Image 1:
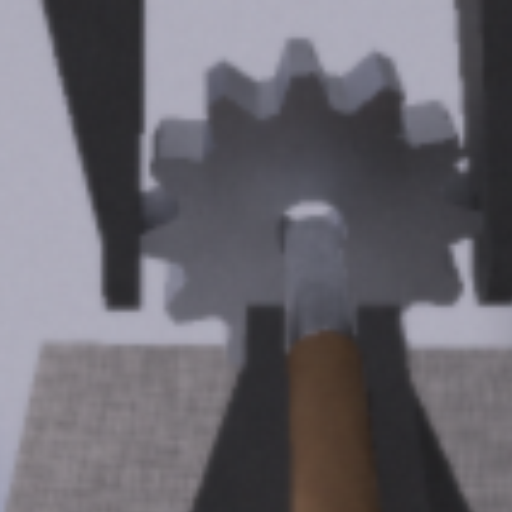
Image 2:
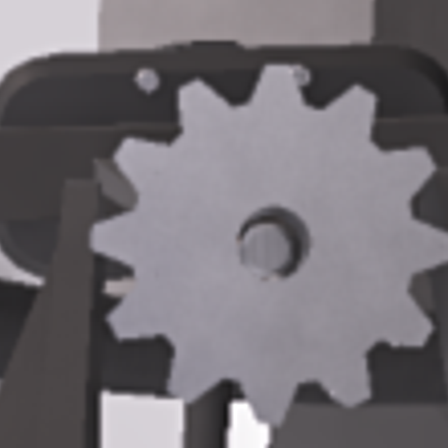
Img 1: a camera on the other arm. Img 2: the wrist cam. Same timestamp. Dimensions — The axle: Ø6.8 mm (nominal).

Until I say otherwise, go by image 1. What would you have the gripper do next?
It's lined up and straight, so push it straight on.
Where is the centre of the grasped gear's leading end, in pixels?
(311,234)
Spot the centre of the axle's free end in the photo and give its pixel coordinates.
(312,237)
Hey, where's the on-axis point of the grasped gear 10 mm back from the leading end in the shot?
(306,199)
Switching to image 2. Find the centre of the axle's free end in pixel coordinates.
(267,249)
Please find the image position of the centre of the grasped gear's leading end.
(268,249)
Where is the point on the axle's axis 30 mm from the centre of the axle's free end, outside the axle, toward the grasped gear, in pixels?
(289,238)
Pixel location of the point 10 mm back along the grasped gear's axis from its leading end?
(272,244)
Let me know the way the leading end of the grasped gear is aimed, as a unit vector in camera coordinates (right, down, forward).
[0.00, 0.14, 0.99]
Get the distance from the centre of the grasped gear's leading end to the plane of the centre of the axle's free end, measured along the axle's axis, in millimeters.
1
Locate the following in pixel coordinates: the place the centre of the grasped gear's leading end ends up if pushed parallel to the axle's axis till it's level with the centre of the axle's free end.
(267,249)
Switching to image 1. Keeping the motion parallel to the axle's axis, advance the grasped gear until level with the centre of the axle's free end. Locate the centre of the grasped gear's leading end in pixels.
(312,237)
